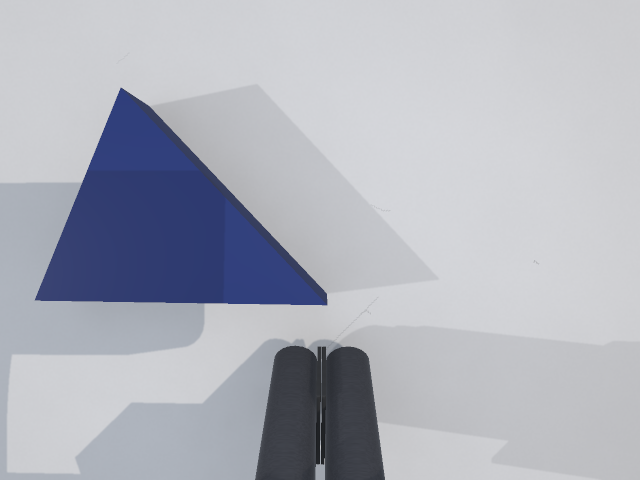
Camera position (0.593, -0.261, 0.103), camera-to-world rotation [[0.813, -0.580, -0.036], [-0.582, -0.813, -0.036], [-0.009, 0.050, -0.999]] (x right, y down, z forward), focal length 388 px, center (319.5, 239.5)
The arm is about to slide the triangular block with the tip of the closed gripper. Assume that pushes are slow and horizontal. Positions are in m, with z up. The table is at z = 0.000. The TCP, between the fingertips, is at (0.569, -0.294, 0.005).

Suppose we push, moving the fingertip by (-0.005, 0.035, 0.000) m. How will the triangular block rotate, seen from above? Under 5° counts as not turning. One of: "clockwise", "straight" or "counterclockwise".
counterclockwise
